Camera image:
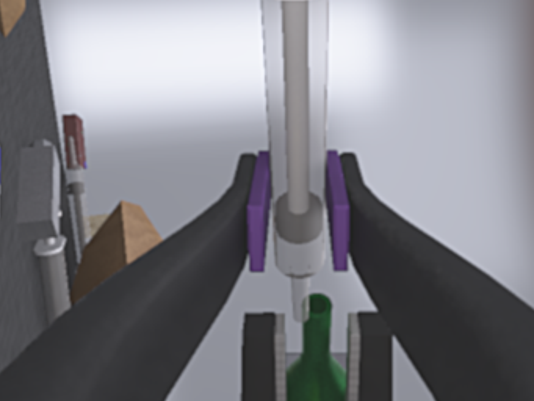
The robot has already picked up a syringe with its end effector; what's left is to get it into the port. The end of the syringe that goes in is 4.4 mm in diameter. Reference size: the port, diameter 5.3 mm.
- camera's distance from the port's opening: 17.2 cm
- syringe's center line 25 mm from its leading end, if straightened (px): (300, 247)

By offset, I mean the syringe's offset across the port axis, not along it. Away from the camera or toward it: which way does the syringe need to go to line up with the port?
away
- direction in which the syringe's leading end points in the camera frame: [0.01, 0.78, 0.62]
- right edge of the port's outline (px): (327, 305)
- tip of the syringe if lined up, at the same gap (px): (317, 296)

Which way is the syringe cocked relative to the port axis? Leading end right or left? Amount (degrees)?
0 degrees
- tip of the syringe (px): (300, 316)
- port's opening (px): (317, 305)
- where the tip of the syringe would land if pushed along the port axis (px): (300, 325)
